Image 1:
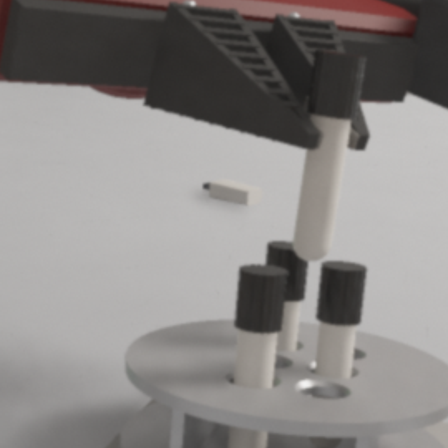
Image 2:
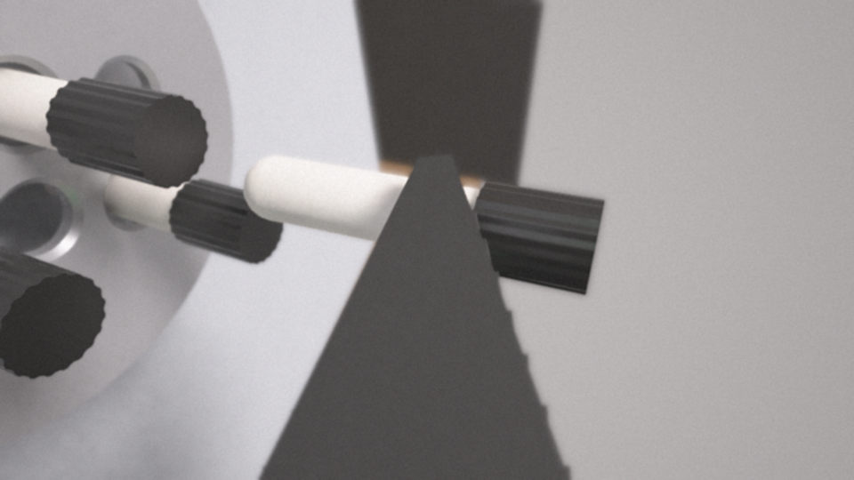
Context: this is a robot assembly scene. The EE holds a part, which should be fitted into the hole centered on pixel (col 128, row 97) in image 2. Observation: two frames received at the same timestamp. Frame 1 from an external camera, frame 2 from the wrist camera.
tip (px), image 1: (309, 260)
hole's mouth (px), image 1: (323, 389)
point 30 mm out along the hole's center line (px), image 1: (335, 274)
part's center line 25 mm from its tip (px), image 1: (324, 162)
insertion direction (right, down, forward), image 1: [-0.10, 0.96, 0.24]
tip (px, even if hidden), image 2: (251, 183)
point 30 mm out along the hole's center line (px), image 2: (269, 127)
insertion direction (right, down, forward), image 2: [-0.92, -0.24, 0.30]
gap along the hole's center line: 31 mm
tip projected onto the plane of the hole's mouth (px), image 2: (101, 145)
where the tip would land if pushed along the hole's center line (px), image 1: (297, 378)
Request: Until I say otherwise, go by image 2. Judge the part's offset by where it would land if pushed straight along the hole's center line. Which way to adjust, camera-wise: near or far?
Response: Far.
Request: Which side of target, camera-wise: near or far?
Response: Near.
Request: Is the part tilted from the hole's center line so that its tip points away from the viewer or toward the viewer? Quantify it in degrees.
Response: toward, 0.3°
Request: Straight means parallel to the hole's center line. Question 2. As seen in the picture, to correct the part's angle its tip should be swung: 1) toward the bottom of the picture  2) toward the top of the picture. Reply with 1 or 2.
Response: 2
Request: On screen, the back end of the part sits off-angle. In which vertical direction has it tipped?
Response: Up
